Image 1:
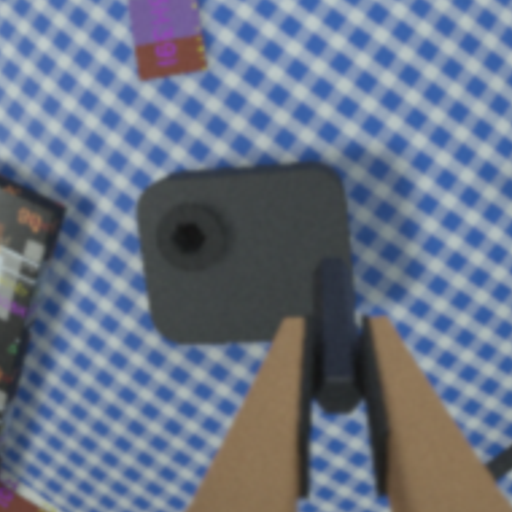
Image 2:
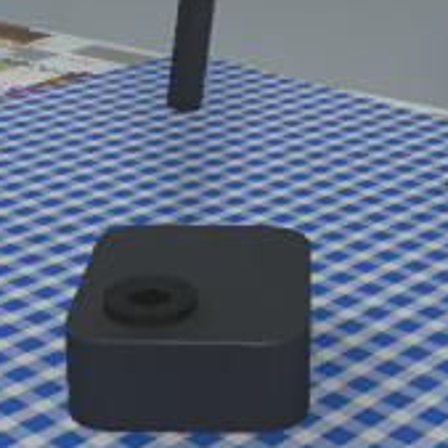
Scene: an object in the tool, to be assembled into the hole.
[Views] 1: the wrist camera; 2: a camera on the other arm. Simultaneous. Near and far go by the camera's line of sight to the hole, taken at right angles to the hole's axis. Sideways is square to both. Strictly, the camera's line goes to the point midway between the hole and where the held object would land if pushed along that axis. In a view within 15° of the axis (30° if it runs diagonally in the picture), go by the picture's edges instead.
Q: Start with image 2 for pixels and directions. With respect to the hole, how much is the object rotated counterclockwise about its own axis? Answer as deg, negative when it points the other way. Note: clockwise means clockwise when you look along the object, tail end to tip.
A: -5

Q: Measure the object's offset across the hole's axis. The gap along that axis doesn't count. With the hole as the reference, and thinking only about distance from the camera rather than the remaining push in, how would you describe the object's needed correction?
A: Closer to the camera

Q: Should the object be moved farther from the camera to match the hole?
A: No

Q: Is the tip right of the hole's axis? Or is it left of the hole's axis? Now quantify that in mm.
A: right, 9 mm

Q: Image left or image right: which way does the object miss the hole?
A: Image right

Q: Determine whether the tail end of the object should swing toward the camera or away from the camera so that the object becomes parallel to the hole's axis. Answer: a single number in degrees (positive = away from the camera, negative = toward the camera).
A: 1

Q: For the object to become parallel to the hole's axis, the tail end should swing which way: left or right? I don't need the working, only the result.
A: left

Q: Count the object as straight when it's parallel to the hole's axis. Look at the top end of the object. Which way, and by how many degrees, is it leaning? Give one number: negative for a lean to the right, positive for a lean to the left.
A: -8°
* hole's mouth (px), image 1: (189, 239)
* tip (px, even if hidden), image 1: (331, 271)
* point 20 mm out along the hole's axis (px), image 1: (174, 255)
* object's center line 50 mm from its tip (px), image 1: (338, 381)
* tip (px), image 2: (183, 107)
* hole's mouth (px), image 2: (150, 294)
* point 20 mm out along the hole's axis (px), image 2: (148, 212)
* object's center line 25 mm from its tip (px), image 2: (195, 11)
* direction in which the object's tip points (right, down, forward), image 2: [-0.15, 0.95, 0.29]
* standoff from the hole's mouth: 31 mm
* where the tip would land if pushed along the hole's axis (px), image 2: (185, 222)
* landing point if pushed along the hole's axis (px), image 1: (330, 242)
